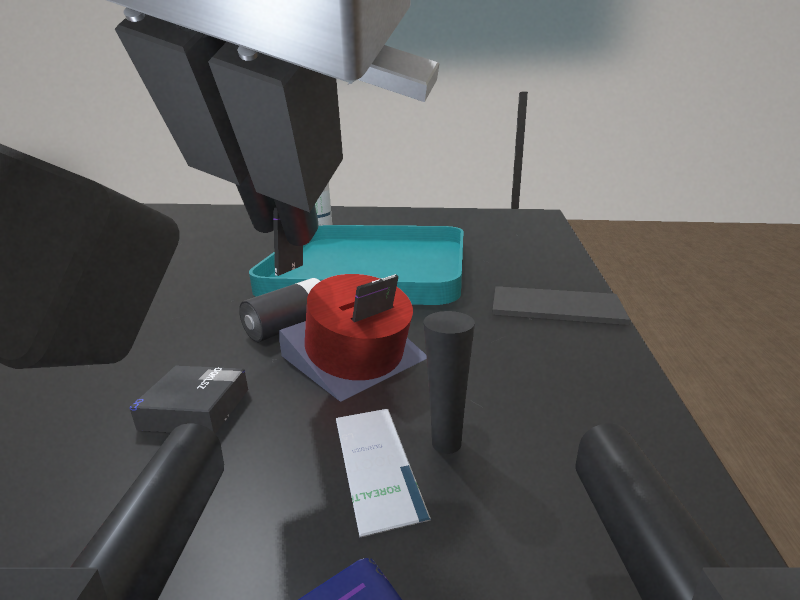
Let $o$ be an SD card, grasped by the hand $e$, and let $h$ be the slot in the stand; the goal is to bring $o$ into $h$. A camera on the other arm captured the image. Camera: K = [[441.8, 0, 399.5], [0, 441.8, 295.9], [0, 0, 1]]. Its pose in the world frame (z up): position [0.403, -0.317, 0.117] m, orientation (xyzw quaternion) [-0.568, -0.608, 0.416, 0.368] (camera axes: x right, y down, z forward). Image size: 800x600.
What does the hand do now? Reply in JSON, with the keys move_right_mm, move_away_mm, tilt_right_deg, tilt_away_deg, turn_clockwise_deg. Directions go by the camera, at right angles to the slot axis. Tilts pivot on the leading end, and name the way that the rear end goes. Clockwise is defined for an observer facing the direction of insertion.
{"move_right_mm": 37.0, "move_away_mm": -8.1, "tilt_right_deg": 4, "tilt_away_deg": -19, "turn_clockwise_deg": 31}

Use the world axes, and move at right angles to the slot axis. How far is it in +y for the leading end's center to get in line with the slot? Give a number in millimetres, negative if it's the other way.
37.0

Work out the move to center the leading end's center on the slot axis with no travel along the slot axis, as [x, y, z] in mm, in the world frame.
[0.3, 37.0, -8.2]

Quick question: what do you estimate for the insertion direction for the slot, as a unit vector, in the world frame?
[-0.20, -0.21, -0.96]
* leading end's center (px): [289, 270]
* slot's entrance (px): [361, 301]
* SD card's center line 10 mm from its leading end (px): [289, 250]
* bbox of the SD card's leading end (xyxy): [275, 265, 303, 276]
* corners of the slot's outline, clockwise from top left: [338, 307], [378, 293], [382, 297], [342, 311]
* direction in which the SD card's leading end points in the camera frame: [-0.06, 0.95, 0.30]
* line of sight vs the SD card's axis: 76 degrees
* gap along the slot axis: 9.8 mm
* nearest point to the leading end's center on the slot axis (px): [363, 286]
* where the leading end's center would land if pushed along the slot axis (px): [289, 286]
